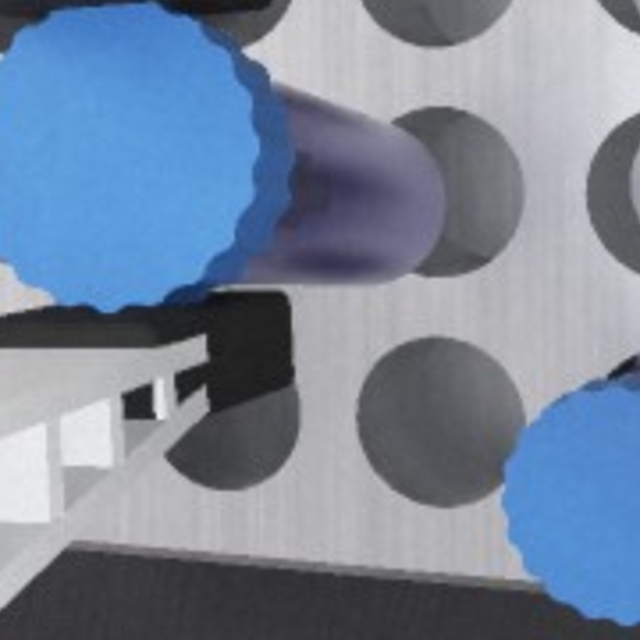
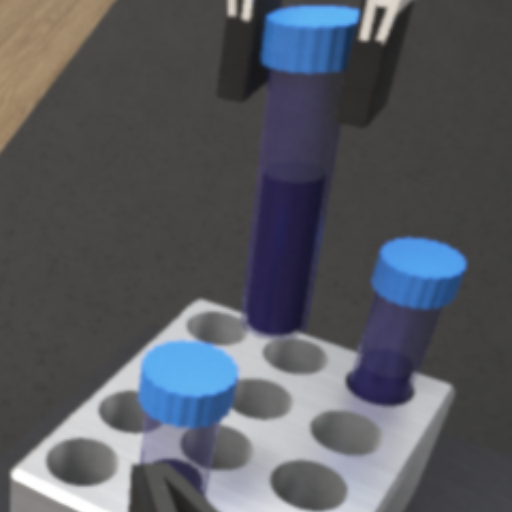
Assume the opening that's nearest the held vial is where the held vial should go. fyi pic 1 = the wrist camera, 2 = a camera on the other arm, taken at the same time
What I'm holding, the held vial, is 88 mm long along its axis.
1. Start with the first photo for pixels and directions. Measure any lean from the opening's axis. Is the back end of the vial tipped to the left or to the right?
right

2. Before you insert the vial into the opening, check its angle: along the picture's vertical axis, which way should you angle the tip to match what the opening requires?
Up

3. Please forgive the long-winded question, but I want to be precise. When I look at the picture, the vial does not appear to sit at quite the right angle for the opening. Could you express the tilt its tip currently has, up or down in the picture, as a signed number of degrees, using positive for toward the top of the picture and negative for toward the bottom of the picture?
-5°

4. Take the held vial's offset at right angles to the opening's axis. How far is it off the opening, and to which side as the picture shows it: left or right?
1.9 mm to the left
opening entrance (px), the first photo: (438, 192)
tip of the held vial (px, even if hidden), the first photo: (364, 203)
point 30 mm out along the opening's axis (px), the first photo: (378, 201)
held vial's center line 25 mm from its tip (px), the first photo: (310, 192)
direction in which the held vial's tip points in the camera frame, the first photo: [0.38, 0.07, 0.92]
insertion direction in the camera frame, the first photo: [0.42, -0.01, 0.91]
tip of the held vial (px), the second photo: (273, 326)
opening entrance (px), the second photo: (258, 398)
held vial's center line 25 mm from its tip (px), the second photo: (283, 251)
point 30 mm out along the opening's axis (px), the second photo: (275, 323)
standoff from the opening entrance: 29.9 mm
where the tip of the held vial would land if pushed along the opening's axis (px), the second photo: (256, 401)
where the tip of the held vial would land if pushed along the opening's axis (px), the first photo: (424, 193)
